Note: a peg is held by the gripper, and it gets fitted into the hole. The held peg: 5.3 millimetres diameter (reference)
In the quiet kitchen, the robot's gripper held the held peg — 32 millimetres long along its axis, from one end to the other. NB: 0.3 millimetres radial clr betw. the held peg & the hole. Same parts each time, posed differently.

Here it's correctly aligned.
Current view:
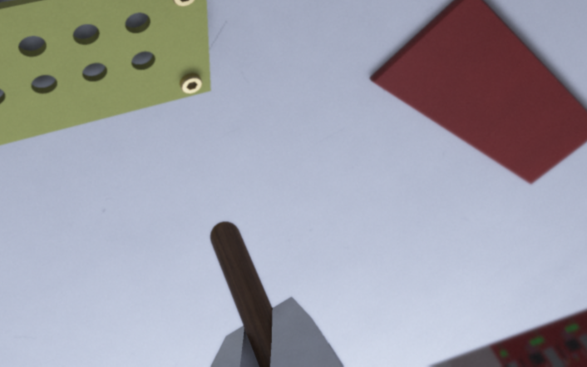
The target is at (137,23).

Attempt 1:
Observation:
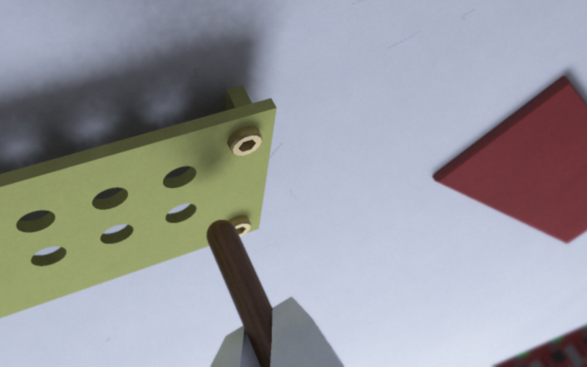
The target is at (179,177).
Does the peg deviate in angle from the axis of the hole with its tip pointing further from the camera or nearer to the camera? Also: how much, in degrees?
Nearer, 1°
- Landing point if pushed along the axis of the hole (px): (204,194)
